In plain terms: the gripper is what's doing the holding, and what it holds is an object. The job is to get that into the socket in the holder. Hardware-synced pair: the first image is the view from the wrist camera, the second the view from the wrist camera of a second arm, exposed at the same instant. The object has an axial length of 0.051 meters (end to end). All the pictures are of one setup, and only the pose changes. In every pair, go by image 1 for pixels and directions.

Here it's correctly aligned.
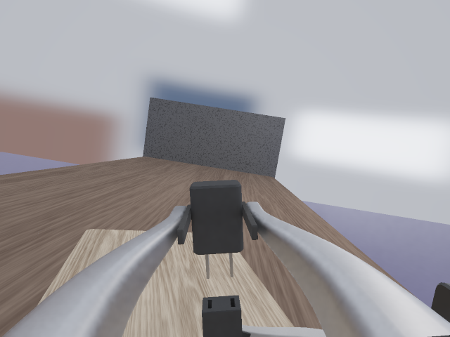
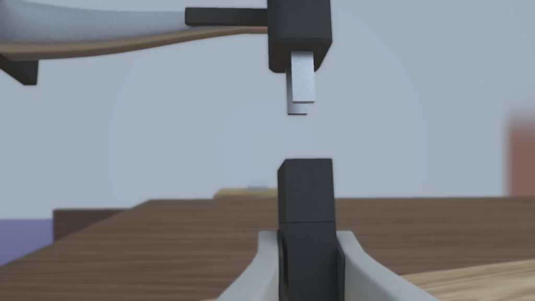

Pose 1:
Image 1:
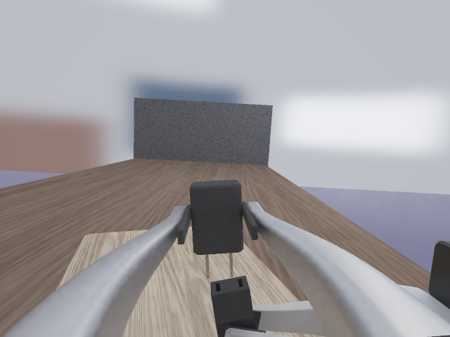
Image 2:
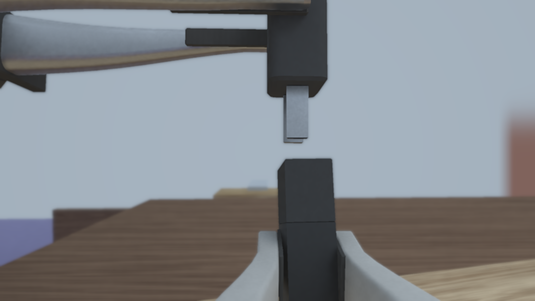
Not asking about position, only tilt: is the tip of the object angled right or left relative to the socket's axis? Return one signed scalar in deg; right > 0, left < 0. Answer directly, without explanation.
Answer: -6
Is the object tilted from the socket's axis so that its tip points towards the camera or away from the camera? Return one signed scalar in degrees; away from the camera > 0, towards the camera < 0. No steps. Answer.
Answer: -1
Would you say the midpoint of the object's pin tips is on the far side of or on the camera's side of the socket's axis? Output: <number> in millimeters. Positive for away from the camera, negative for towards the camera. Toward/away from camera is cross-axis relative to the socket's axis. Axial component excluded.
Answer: -1
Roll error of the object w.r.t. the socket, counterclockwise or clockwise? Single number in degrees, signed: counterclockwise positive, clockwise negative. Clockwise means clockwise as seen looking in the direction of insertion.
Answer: -2
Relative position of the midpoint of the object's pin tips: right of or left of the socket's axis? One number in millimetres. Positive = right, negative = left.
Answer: -4
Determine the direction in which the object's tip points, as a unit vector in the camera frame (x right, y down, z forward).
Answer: [0.04, 0.99, 0.11]

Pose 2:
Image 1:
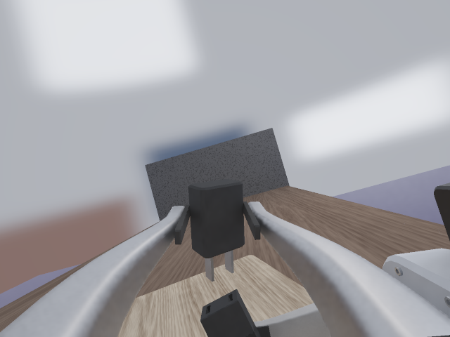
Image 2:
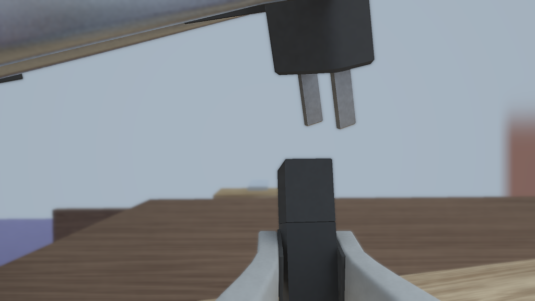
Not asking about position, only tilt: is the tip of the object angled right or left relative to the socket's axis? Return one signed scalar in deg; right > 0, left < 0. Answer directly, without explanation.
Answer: -22
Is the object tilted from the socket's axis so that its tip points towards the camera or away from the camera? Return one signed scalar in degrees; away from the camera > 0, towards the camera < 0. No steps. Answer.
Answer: 15
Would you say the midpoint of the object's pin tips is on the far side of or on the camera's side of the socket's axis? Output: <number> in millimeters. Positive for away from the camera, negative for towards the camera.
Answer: 6
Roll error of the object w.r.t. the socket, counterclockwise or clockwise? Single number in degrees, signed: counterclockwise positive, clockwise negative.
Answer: 32
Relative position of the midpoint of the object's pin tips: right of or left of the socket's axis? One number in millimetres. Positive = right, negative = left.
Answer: 7
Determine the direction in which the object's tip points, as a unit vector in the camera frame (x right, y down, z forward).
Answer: [0.04, 0.99, 0.11]

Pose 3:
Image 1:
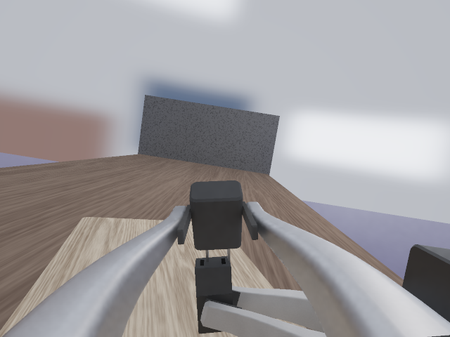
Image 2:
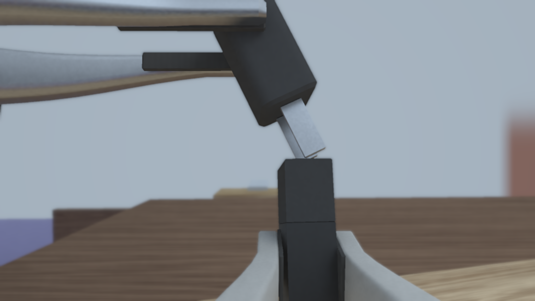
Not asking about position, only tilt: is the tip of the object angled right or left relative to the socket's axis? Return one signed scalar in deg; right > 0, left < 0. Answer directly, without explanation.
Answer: 0
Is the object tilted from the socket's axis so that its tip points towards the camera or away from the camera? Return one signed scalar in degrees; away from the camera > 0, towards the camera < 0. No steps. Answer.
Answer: 25
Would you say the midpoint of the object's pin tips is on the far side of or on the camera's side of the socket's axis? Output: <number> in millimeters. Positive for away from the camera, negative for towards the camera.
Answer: 2
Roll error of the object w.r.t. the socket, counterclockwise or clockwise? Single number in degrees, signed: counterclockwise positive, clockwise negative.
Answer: -1
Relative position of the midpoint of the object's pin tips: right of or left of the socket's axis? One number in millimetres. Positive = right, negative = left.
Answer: 3
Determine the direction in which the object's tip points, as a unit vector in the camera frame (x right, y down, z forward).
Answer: [0.01, 0.86, 0.52]
